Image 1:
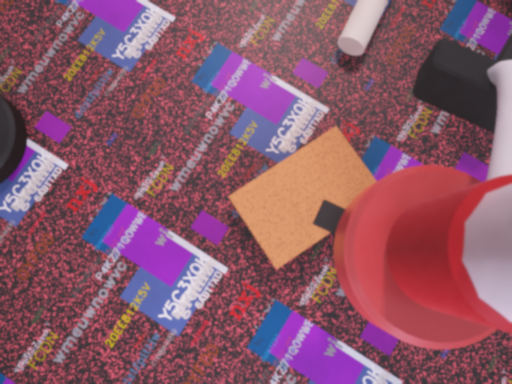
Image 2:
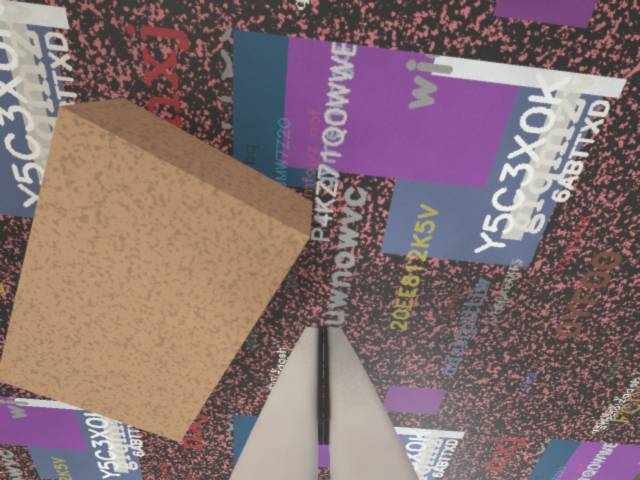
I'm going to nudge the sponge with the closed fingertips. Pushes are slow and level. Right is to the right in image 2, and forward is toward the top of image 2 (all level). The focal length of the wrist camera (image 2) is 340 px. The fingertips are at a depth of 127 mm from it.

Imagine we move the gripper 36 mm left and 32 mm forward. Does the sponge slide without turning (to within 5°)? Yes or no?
No

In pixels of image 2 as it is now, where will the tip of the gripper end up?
[216, 262]
